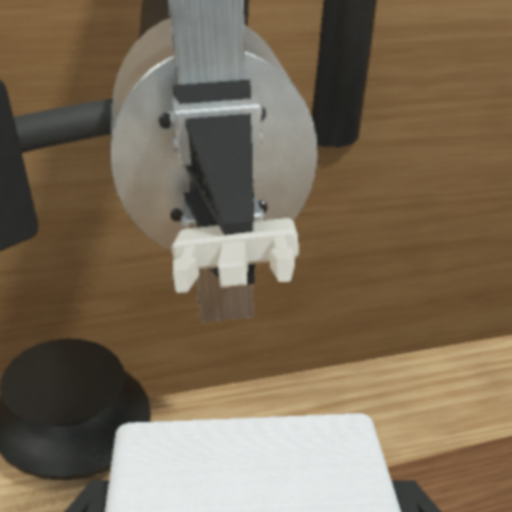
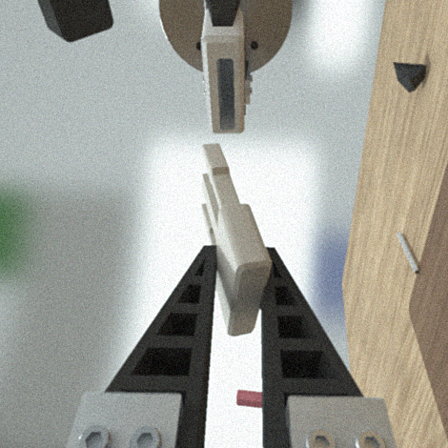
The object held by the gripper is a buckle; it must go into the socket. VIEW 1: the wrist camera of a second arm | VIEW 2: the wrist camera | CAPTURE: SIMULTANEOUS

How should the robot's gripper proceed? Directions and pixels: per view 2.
Swing the buckle's back end 14° left and 3° toward the camera, pivoting on its tip. Turn it 5° counterclockwise, as seen from its back end. Shift the buckle 5.2 mm right and 1.9 mm away from the camera. Then push it straight in.

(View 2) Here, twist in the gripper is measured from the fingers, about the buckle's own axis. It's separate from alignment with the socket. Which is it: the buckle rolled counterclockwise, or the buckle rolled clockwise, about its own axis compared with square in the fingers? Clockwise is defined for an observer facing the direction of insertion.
Clockwise
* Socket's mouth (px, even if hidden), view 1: [258, 449]
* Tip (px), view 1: [232, 275]
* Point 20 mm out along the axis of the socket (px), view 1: [251, 385]
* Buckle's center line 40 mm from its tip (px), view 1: [236, 243]
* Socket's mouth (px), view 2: [226, 96]
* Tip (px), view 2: [209, 178]
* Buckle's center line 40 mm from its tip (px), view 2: [239, 277]
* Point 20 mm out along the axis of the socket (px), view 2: [226, 121]
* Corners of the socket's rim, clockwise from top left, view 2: [216, 58], [233, 58], [235, 129], [220, 130]
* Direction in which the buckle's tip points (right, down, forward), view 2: [-0.26, -0.75, 0.61]
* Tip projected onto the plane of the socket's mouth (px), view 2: [214, 92]
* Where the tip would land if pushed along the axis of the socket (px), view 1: [245, 429]
